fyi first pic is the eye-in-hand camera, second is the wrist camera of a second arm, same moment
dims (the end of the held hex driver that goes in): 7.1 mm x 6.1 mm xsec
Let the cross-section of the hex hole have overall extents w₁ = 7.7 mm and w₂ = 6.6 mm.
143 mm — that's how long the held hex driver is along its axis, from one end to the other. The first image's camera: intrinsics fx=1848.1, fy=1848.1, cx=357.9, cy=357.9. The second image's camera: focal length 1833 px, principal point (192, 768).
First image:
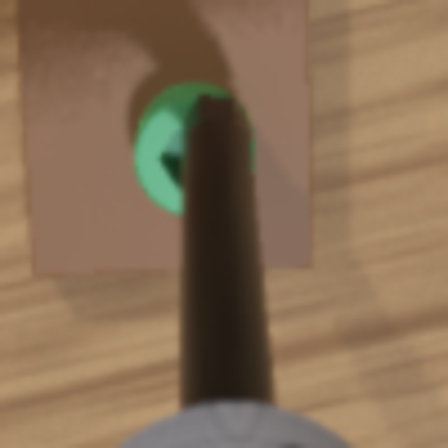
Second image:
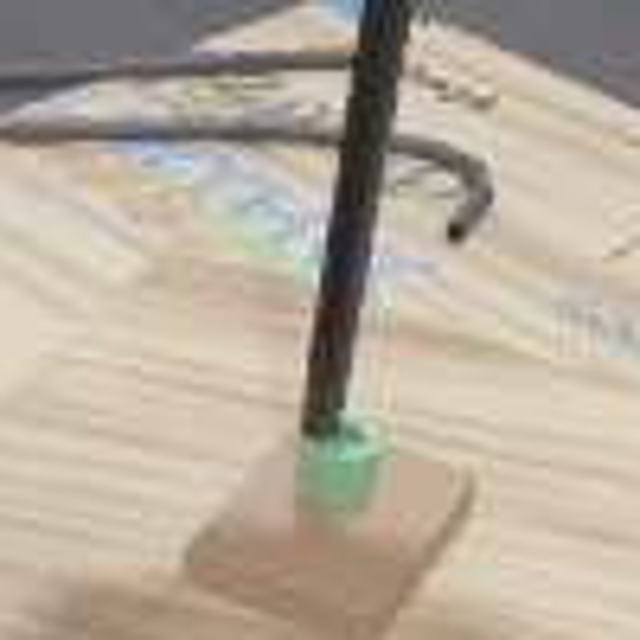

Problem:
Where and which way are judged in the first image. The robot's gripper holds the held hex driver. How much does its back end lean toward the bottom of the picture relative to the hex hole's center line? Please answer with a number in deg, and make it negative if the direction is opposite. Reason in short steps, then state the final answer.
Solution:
Tip at (215, 122)
50 mm back along its center line: (223, 312)
If it were straight, that would be at (213, 252)
The difference has a component of 61.5 px toward the bottom of the picture
At about 11.98 px/mm, that's 61.5 / 11.98 = 5.1 mm
Its back end leans asin(5.1 / 50) = 6° that way, so its tip points toward the top of the picture
Final answer: 6

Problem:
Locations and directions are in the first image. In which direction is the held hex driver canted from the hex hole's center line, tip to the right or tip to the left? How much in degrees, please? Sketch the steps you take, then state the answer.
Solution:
Tip at (215, 122)
50 mm back along its center line: (223, 312)
If it were straight, that would be at (213, 252)
The difference has a component of 9.2 px to the right
At about 12.53 px/mm, that's 9.2 / 12.53 = 0.7 mm
Its back end leans asin(0.7 / 50) = 1° that way, so its tip points to the left
Final answer: Left, 1°

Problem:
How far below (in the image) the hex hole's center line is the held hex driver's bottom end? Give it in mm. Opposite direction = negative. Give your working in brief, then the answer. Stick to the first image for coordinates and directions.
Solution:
Tip at (215, 122), hex hole at (194, 159)
Gap along the axis ≈ 2.1 mm
Pushed straight in, it lands at (215, 118)
Its miss has a component of 40.9 px toward the top of the picture
Scale that way ≈ 9.25 px/mm
Offset = 40.9 / 9.25 = 4.4 mm
Final answer: -4.4
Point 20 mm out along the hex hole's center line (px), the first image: (191, 205)
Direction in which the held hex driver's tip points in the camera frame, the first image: [-0.08, -0.42, 0.90]
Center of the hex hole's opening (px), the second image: (342, 433)
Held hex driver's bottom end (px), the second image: (318, 431)
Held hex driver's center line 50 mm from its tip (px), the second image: (370, 113)
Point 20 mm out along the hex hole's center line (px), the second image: (358, 323)
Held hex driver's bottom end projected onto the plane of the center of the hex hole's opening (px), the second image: (317, 442)

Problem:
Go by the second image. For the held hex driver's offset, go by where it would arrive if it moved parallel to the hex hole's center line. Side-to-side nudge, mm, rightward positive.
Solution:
3.7 mm

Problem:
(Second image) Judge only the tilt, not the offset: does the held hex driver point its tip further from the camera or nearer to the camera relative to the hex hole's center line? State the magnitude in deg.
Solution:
Nearer, 6°
